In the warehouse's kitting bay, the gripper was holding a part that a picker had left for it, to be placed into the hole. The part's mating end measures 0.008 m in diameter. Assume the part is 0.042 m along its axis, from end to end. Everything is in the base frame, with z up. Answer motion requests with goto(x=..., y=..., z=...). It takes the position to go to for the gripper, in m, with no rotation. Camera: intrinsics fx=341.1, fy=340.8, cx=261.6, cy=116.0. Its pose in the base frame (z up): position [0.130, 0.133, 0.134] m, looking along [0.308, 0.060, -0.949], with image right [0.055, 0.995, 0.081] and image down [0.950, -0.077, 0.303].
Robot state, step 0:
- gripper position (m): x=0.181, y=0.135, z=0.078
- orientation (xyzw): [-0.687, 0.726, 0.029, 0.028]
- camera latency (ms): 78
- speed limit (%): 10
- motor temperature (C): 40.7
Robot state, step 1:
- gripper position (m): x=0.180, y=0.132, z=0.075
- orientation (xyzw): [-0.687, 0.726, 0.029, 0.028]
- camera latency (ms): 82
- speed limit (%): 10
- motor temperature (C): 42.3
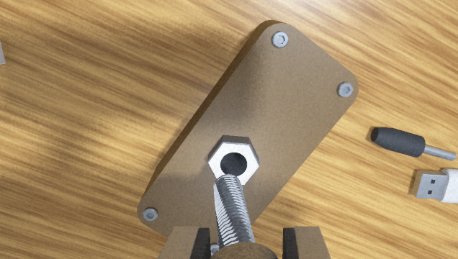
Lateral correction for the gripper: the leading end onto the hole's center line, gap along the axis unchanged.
goto(x=0.180, y=0.134, z=0.075)
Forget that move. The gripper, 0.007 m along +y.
goto(x=0.180, y=0.139, z=0.075)
